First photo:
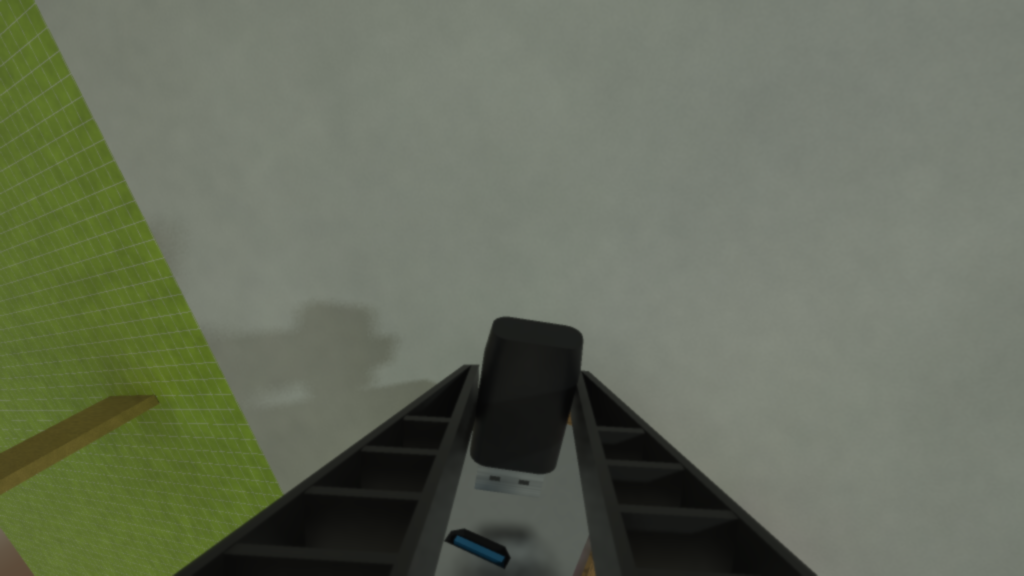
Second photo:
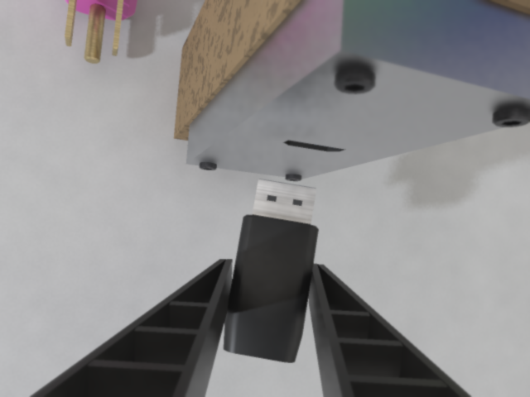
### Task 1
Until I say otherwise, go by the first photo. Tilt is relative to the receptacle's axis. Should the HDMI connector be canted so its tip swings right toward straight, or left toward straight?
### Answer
Right

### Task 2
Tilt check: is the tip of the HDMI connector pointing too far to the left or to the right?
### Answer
left

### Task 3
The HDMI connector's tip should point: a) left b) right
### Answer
b

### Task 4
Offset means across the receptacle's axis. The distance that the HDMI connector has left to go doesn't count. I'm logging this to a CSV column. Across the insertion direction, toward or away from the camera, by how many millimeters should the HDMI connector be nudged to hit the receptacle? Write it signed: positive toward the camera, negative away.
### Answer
9

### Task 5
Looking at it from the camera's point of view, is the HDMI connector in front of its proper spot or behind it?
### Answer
behind

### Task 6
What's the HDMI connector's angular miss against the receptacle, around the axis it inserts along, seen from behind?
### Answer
22 degrees counterclockwise

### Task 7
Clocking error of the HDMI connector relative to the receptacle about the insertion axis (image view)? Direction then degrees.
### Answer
CCW 22 deg

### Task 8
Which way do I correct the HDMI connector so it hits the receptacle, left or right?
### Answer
left

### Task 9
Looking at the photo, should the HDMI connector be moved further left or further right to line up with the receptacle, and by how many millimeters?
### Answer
Further left, 5 mm

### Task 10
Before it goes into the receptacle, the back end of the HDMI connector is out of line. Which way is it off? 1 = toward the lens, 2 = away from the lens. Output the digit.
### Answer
1

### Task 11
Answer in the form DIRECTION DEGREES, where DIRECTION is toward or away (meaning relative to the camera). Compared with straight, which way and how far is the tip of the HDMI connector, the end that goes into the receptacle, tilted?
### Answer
away 2

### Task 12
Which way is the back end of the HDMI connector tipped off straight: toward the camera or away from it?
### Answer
The back end is tipped toward the camera.
